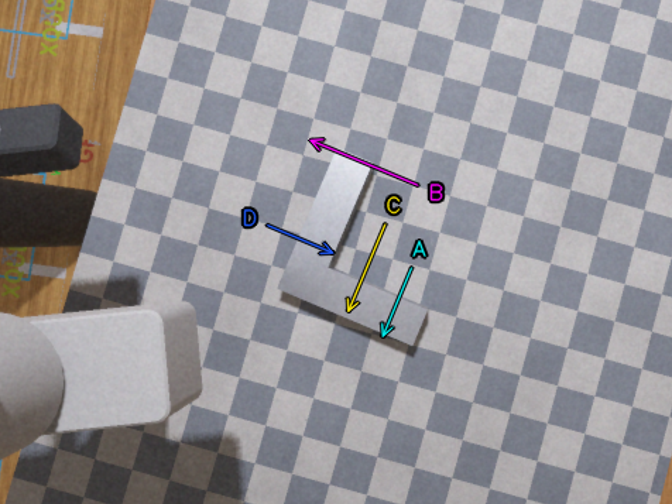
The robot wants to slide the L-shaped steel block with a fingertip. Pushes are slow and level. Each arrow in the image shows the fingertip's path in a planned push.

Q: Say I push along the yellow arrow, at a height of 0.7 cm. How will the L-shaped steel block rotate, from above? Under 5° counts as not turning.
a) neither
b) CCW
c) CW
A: c
